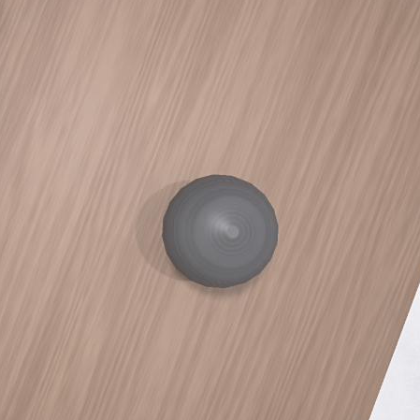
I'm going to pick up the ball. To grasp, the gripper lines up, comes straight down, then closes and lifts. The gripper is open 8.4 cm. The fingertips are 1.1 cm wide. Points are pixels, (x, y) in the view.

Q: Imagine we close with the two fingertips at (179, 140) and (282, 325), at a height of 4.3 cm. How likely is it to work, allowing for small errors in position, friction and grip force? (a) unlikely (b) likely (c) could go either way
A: a
